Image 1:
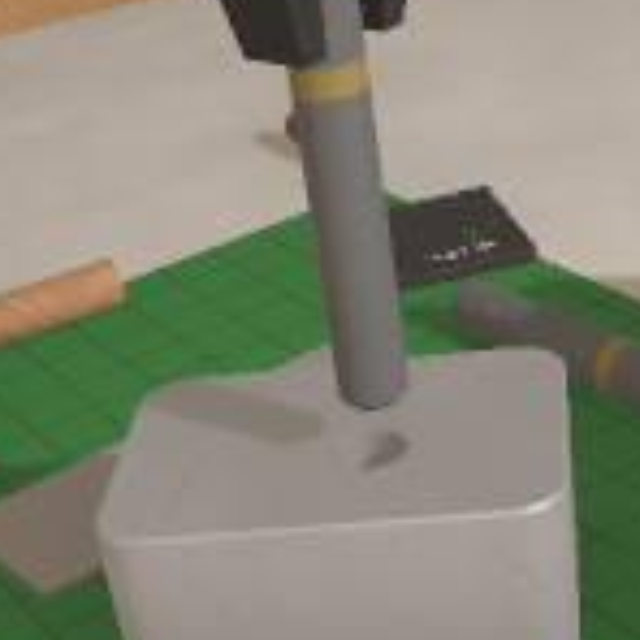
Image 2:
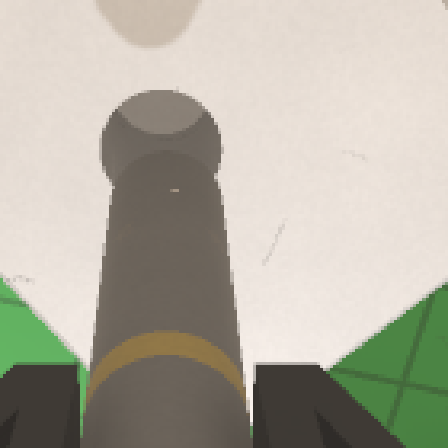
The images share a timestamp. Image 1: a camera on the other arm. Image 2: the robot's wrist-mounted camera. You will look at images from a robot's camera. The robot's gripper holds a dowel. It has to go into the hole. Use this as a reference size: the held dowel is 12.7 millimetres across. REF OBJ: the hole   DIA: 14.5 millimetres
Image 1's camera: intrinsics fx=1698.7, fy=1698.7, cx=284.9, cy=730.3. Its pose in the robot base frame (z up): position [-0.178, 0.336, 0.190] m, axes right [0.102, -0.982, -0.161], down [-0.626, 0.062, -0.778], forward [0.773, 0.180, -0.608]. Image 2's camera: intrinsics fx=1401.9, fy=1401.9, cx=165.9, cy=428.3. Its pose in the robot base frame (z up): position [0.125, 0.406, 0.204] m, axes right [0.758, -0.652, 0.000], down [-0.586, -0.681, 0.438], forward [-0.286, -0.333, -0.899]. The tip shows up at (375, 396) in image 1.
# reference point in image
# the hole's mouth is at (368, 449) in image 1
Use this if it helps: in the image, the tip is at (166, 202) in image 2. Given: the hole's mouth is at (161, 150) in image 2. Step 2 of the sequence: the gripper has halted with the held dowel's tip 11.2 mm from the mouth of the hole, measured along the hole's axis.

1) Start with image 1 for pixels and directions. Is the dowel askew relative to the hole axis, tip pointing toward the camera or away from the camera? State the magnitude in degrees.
0°

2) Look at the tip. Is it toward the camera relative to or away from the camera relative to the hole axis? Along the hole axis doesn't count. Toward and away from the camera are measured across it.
toward
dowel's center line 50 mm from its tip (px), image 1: (334, 115)
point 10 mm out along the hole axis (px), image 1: (361, 400)
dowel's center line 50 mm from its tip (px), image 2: (166, 382)
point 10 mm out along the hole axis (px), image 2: (160, 173)
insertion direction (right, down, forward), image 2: [0.00, -0.44, 0.90]
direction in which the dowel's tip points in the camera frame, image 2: [0.00, -0.44, 0.90]
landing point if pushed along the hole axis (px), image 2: (166, 175)
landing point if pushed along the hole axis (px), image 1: (382, 451)
